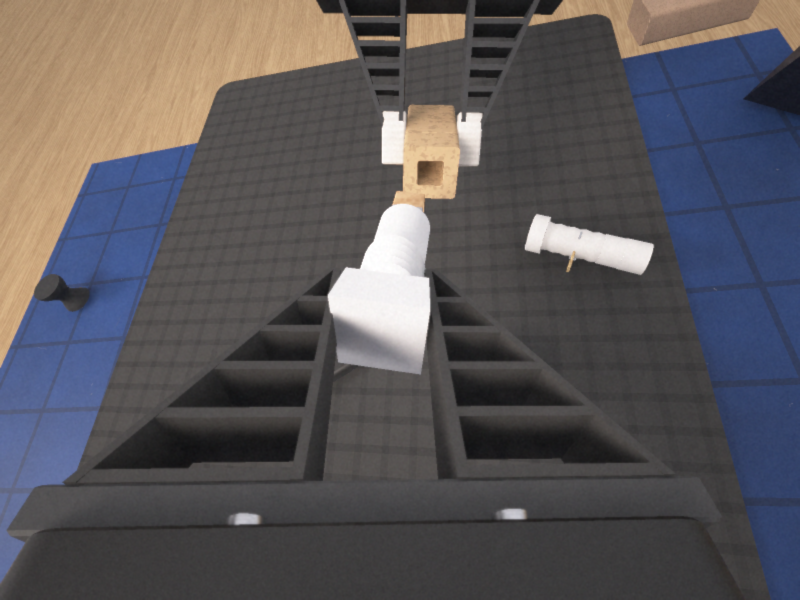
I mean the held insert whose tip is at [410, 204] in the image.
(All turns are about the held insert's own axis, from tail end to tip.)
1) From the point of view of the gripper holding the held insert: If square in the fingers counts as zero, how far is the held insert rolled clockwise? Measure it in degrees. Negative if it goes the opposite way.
0
